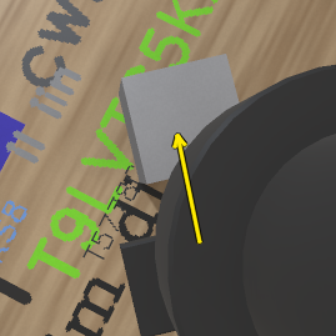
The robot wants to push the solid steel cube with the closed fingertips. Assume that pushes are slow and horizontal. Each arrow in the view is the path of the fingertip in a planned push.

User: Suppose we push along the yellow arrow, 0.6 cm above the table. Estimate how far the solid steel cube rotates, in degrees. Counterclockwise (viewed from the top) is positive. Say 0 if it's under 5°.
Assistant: 0
